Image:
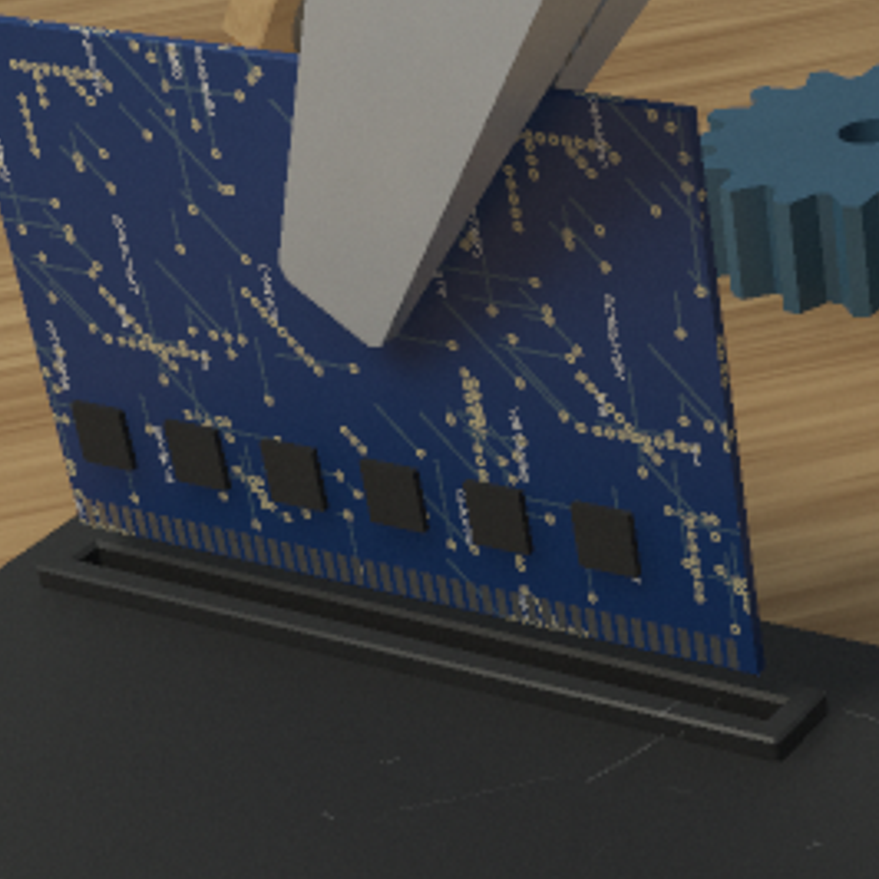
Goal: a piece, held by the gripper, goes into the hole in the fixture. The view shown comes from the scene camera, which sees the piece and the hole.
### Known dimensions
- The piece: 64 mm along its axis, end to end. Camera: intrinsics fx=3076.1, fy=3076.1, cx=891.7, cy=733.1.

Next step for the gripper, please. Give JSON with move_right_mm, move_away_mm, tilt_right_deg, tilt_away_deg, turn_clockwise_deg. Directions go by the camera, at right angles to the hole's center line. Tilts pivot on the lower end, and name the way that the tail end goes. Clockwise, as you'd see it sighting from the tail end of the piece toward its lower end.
{"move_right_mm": 0.0, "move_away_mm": 0.0, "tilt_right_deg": 0, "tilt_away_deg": 0, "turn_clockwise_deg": 0}
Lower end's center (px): [403, 592]
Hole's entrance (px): [409, 624]
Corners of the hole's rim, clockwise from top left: [79, 557], [99, 543], [778, 698], [761, 716]
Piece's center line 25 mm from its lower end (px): [365, 396]
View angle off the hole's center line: 60°
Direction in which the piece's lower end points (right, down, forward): [0.08, 0.83, 0.55]
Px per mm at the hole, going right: 8.8
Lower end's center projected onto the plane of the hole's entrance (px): [409, 624]
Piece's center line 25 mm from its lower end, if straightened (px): [366, 396]
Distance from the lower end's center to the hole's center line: 0.0 mm
